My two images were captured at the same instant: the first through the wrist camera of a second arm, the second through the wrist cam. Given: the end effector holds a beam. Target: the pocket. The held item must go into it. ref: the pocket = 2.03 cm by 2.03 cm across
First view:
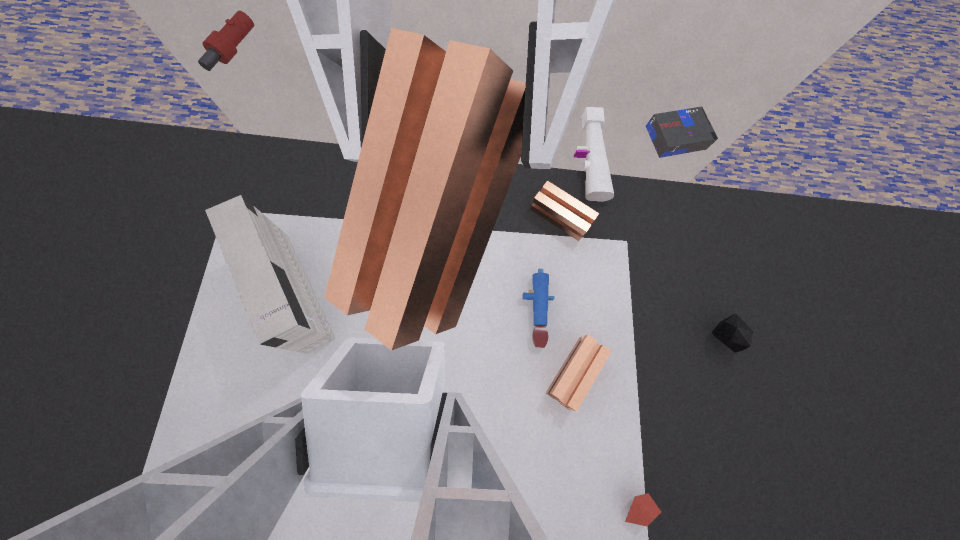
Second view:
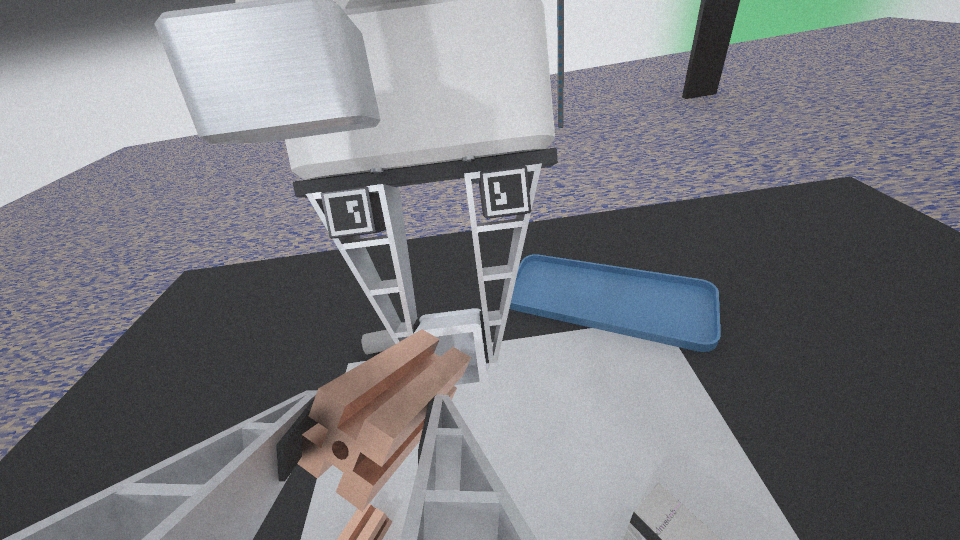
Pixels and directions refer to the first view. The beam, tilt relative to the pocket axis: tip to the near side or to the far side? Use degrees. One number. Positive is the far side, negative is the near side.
6

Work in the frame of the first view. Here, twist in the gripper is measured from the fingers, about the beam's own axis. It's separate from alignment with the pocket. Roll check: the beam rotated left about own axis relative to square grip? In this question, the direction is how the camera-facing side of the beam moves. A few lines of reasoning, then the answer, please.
Across its tip, its midline runs from (363,291) to (427,337)
Square in the fingers, that would run from (352,294) to (436,331)
So it's rolled about 22° left
Answer: yes

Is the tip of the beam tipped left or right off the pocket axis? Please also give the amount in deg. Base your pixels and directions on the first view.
17° left

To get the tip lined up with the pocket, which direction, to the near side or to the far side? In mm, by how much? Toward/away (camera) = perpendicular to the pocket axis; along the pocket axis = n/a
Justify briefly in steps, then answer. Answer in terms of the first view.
The first view: tip at (393,313), pocket at (382,365)
The second view: tip at (435,367), pocket at (450,360)
Let g be the gap along the axis, d the offset away from the first view's camera, and s the offset to the right in the first view
s ≈ 2.8 mm
In the first view it looks 10.6 mm out along the axis: 0.86 g + 0.51 d - 0.01 s = 10.6
In the second view it looks -4.7 mm across the axis (right is positive): 0.58 d - 0.82 s = -4.7
Solving: g = 14.8 mm, d = -4.1 mm
Answer: 4.1 mm to the far side

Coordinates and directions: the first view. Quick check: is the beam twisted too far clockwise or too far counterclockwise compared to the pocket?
clockwise

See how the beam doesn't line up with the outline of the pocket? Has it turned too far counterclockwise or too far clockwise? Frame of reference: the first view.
clockwise
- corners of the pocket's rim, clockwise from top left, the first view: (354,343), (432,346), (417,394), (319,389)
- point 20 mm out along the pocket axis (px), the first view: (379,284)
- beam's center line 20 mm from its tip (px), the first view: (421,225)
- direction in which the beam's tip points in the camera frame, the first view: [-0.34, 0.89, 0.29]
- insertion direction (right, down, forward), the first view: [-0.04, 0.96, 0.28]
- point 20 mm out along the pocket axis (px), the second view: (446,380)
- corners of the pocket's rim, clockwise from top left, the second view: (421,338), (473,331), (479,381), (428,388)
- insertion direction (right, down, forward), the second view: [-0.01, -0.09, 1.00]
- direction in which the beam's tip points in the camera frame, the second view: [0.30, -0.10, 0.95]
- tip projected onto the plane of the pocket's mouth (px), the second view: (439,353)
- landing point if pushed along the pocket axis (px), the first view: (395,374)
